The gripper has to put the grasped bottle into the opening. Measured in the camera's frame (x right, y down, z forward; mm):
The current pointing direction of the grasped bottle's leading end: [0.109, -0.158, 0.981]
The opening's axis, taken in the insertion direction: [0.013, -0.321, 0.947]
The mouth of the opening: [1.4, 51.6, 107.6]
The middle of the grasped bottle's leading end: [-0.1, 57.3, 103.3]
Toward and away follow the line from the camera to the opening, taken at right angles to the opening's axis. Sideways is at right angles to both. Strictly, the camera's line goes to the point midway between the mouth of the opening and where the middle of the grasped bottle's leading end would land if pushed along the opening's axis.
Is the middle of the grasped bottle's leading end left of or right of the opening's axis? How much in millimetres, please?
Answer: Left, 1.5 mm

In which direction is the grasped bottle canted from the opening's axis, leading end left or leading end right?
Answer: Right

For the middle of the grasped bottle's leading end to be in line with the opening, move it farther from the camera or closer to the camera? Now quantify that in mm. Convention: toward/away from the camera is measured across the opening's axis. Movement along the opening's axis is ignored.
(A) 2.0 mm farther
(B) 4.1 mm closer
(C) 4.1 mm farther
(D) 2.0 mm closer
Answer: B

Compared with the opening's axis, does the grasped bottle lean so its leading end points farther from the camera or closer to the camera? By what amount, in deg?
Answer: Farther, 10°
